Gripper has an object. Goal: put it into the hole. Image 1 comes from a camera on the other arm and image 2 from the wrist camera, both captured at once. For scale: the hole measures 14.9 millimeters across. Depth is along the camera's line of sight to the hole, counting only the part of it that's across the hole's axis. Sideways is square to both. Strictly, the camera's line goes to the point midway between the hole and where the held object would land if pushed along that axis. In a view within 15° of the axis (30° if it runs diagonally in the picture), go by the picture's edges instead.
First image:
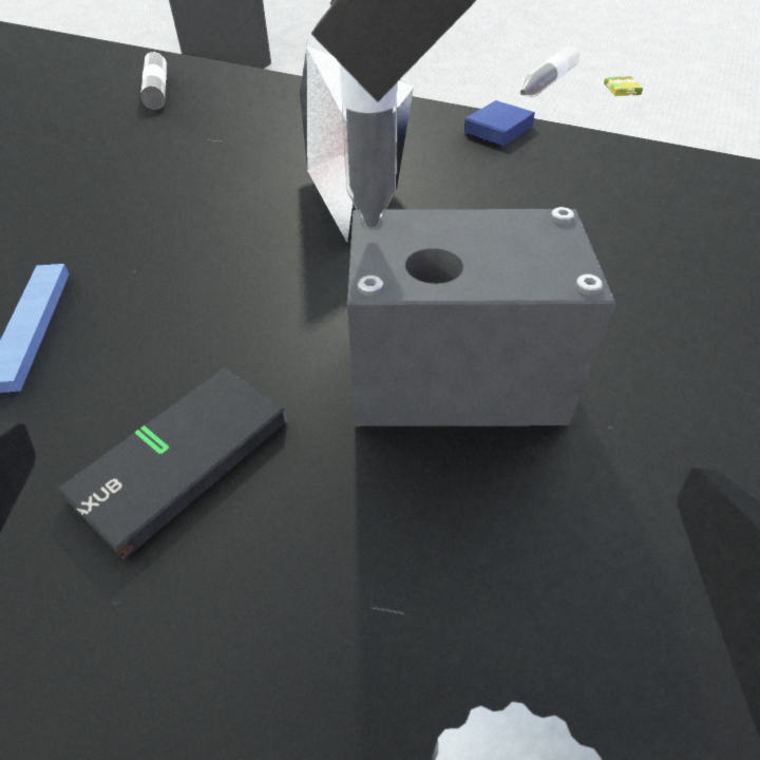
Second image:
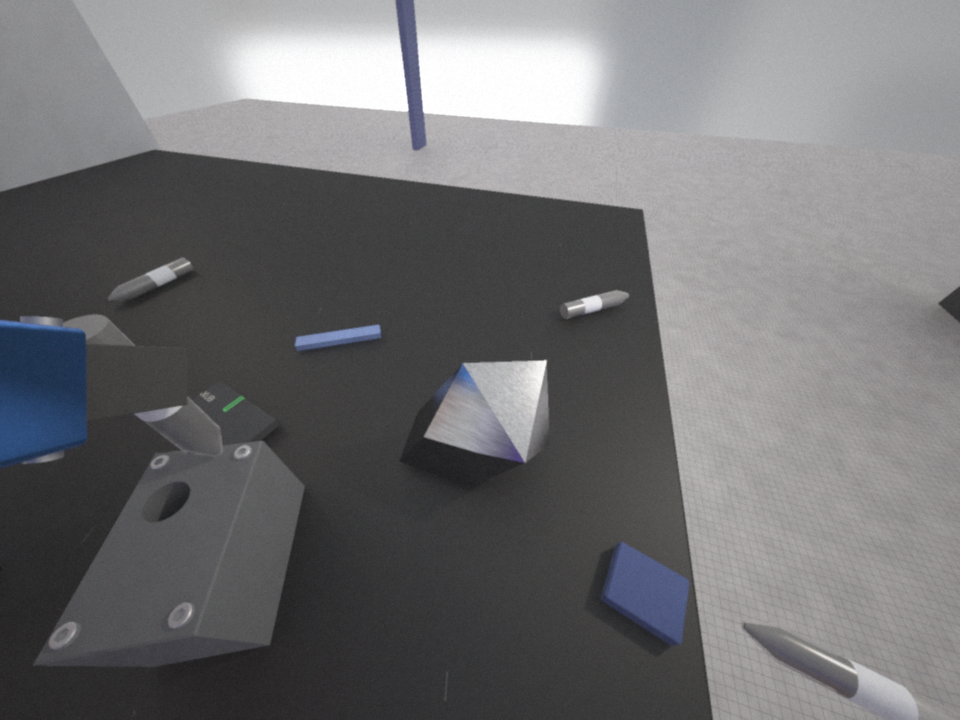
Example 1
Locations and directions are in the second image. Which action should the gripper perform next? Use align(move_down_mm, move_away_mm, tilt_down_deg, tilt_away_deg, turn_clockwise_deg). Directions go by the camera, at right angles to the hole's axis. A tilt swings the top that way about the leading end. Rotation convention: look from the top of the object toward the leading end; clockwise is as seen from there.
align(20.8, 1.5, 0, 0, 0)
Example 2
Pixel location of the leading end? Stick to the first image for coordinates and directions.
(371, 227)
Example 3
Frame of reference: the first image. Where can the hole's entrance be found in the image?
(434, 265)
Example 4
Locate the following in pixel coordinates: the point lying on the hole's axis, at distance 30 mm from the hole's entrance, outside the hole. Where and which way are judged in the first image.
(443, 152)
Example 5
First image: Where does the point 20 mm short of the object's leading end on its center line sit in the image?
(370, 154)
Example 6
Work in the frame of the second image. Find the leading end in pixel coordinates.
(218, 453)
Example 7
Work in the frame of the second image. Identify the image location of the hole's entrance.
(166, 501)
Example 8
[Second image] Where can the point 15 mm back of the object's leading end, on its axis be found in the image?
(195, 433)
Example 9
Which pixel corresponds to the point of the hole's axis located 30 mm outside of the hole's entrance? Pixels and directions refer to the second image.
(98, 463)
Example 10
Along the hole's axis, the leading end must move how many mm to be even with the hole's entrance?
2.8 mm
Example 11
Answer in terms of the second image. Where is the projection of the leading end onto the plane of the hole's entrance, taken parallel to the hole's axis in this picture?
(222, 456)
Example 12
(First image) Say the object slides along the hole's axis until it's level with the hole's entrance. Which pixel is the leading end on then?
(371, 236)
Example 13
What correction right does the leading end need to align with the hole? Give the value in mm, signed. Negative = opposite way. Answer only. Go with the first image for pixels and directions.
+16.6
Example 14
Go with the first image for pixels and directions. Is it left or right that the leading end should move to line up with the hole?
Right
